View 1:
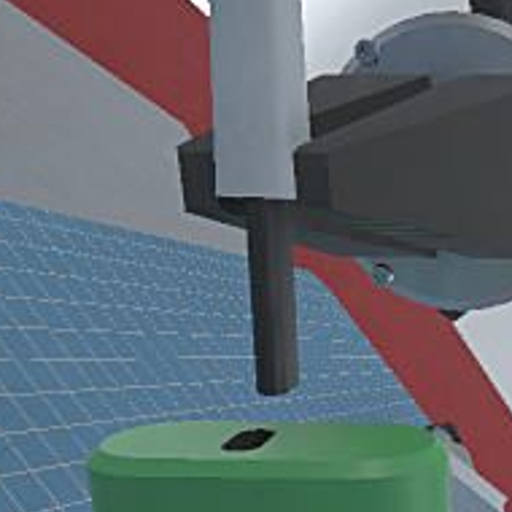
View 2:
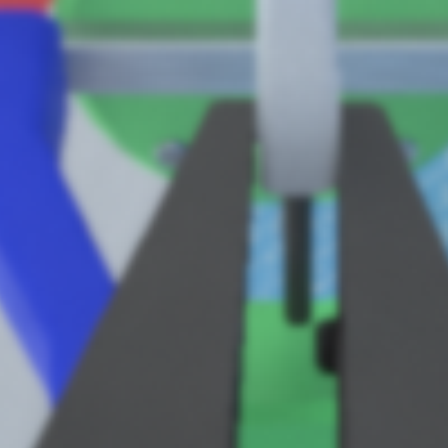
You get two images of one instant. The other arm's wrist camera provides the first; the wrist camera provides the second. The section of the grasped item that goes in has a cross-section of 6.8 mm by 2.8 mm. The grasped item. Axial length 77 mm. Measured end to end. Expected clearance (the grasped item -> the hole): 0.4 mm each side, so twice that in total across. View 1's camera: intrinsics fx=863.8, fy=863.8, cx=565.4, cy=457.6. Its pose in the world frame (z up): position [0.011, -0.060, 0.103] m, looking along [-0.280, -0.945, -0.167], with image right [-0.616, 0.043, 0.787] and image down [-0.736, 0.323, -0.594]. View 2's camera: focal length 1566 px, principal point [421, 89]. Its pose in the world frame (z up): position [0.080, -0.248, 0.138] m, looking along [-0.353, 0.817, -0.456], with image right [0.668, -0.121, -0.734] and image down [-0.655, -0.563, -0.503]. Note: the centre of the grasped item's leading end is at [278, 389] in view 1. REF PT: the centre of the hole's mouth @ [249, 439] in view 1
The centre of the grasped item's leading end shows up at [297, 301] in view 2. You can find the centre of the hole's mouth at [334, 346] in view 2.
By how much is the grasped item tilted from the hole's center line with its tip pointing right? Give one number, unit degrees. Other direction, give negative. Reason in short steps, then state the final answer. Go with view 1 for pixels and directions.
Tip at [278, 389]
30 mm back along its center line: [259, 45]
If it were straight, that would be at [249, 43]
The difference has a component of 9.7 px right
At about 12.43 px/mm, that's 9.7 / 12.43 = 0.8 mm
Its back end leans asin(0.8 / 30) = 2° that way, so its tip points left
Answer: -2
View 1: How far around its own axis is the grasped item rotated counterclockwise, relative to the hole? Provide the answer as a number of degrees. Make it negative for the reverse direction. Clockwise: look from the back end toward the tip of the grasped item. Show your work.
Across its tip, its midline runs from [264, 388] to [293, 389]
Matched to the hole, that would run from [264, 388] to [293, 389]
So it's rolled about 0°
Answer: 0
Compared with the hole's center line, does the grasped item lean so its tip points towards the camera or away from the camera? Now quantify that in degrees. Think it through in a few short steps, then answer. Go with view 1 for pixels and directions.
If it were straight, the grasped item would be seen about 78° from end-on
It's seen about 79° from end-on
Its back end leans 79 - 78 = 1° away from the camera, so its tip points towards the camera
Answer: towards, 1°
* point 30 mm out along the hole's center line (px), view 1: [217, 108]
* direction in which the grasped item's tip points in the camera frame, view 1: [-0.03, 0.96, 0.26]
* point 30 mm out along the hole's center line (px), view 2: [343, 82]
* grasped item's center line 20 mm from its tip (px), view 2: [296, 131]
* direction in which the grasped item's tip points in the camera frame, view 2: [-0.05, 0.79, 0.61]
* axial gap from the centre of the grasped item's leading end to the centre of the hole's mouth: 5.2 mm
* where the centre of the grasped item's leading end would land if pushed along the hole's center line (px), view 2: [296, 343]
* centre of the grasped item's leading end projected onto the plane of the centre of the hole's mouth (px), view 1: [283, 441]
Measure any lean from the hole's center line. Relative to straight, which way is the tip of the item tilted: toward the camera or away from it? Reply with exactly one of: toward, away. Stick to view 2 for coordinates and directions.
away
